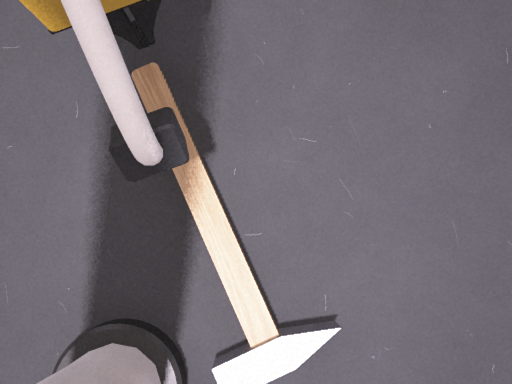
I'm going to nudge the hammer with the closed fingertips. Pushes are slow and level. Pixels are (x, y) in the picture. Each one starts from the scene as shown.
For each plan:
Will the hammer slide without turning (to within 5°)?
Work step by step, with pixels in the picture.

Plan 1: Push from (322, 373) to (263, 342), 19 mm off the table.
Center of mass: (258, 335)
Looking along the push, its line passes 2 mm left of the center of mass.
That leaves almost no lever to turn it.
Answer: Yes

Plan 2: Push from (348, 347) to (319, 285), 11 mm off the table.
Center of mass: (258, 335)
Looking along the push, its line passes 53 mm right of the center of mass.
Pushing on the right turns it counterclockwise.
Answer: No

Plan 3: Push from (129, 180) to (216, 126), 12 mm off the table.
Center of mass: (258, 335)
Looking along the push, its line passes 141 mm left of the center of mass.
Pushing on the left turns it clockwise.
Answer: No

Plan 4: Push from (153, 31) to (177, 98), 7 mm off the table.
Center of mass: (258, 335)
Looking along the push, its line passes 1 mm left of the center of mass.
That leaves almost no lever to turn it.
Answer: Yes
